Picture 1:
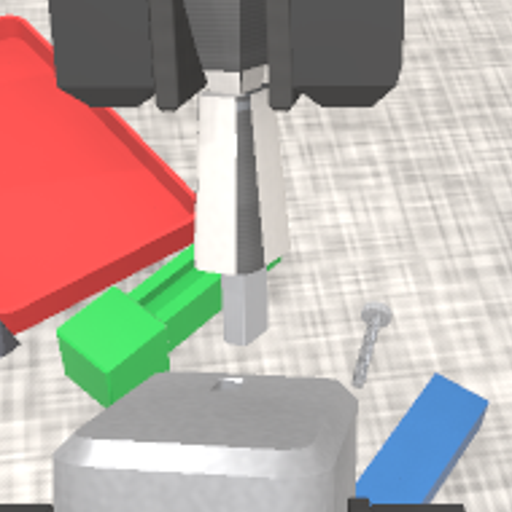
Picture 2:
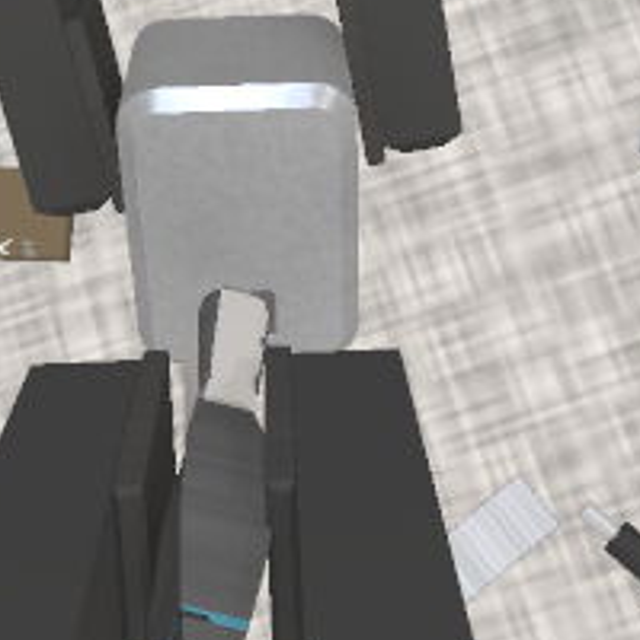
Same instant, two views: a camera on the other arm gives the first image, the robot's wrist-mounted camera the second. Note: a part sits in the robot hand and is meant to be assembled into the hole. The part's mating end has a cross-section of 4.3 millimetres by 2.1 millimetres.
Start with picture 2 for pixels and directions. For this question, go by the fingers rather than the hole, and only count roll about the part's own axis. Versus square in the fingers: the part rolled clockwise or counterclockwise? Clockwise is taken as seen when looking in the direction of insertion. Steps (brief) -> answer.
Across its tip, its midline runs from (217, 306) to (241, 312)
Square in the fingers, that would run from (216, 310) to (241, 309)
So it's rolled about 18° clockwise
Answer: Clockwise
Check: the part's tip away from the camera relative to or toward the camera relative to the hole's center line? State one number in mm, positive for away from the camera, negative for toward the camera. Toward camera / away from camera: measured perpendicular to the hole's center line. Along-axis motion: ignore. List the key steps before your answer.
Picture 2: tip at (229, 309), hole at (260, 314)
Picture 1: tip at (246, 335), hole at (227, 383)
Let g be the gap along the axis, d the offset away from picture 2's camera, and s the offset to the right in picture 2
s ≈ -2.7 mm
In picture 2 it looks -0.4 mm out along the axis: 0.59 g + 0.81 d + 0.02 s = -0.4
In picture 1 it looks 3.9 mm out along the axis: 0.98 g + 0.2 d + 0.05 s = 3.9
Solving: g = 4.9 mm, d = -4.0 mm
Answer: -4.0
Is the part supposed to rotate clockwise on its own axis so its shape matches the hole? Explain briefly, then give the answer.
Across its tip, its midline runs from (217, 306) to (241, 312)
Matched to the hole, that would run from (216, 310) to (241, 309)
So it's rolled about 18° clockwise
Answer: No
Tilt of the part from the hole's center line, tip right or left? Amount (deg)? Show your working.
Tip at (229, 309)
30 mm back along its center line: (214, 499)
If it were straight, that would be at (218, 598)
The difference has a component of 4.4 px left
At about 16.63 px/mm, that's 4.4 / 16.63 = 0.3 mm
Its rear end leans asin(0.3 / 30) = 1° that way, so its tip points right
Answer: Right, 1°
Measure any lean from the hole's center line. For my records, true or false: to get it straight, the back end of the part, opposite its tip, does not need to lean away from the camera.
False
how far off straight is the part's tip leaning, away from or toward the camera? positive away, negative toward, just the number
+14°
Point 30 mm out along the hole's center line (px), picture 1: (230, 27)
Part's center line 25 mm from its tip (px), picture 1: (233, 19)
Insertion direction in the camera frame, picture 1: [-0.01, 0.99, 0.13]
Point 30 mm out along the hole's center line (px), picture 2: (261, 583)
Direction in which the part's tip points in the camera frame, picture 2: [-0.02, -0.24, 0.97]
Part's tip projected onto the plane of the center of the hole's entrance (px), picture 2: (230, 275)
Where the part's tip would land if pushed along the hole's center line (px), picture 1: (246, 395)
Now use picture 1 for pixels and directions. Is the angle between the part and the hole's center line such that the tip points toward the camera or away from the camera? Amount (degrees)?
Away, 14°
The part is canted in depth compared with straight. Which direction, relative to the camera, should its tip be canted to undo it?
Toward the camera
